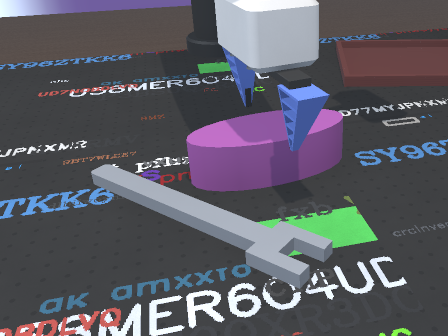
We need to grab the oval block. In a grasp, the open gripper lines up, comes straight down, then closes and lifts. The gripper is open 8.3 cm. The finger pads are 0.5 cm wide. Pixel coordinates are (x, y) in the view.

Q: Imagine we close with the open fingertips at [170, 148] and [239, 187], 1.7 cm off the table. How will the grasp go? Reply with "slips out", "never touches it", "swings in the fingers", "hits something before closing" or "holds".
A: slips out
